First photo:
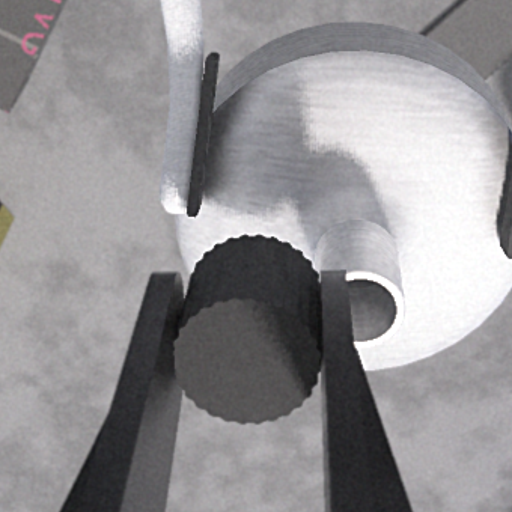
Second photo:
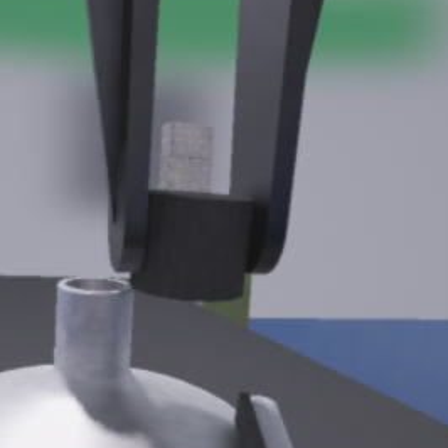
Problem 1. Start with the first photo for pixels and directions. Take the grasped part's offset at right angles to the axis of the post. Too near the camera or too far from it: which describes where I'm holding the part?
Too near the camera.
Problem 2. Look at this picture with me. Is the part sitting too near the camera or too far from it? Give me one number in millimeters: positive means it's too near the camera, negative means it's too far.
+2.9 mm
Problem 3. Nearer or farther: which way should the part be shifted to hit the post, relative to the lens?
Farther
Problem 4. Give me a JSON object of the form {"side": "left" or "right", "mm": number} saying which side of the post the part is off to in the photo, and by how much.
{"side": "left", "mm": 15.6}
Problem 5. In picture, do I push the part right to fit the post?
Yes
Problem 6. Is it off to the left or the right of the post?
left
